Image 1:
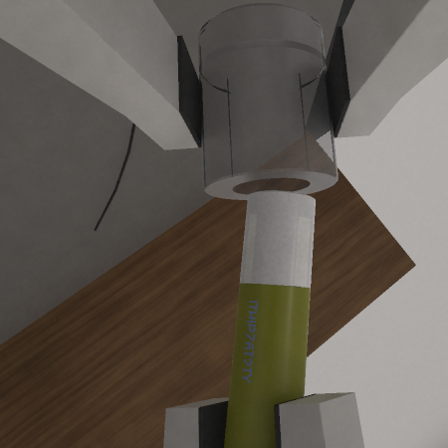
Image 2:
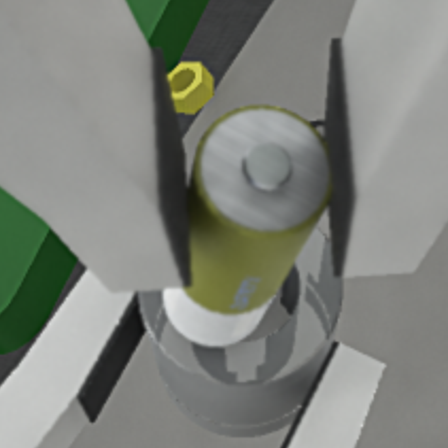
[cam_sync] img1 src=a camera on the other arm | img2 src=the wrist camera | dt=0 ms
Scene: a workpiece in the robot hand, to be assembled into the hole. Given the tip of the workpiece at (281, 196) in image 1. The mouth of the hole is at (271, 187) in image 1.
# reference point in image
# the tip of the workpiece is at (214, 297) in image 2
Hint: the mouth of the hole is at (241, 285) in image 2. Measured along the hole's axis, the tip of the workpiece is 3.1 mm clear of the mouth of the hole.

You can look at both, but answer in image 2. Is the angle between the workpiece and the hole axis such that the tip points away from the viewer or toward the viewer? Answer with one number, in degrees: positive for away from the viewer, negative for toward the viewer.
4
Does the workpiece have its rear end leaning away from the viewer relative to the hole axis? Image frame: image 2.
no
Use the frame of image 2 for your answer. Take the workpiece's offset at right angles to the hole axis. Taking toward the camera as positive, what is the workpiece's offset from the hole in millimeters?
2.6 mm
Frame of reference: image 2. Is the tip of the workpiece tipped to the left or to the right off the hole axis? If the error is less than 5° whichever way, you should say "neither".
left
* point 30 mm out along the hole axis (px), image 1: (281, 331)
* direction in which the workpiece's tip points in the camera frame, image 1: [0.06, -0.96, 0.29]
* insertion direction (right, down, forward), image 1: [-0.09, -0.96, 0.28]
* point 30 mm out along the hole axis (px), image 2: (238, 202)
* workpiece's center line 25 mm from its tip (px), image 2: (235, 244)
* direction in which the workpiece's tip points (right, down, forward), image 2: [-0.22, 0.25, 0.94]
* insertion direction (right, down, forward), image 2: [-0.08, 0.32, 0.94]
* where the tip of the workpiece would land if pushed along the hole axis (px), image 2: (215, 304)
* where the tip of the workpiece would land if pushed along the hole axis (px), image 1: (280, 182)
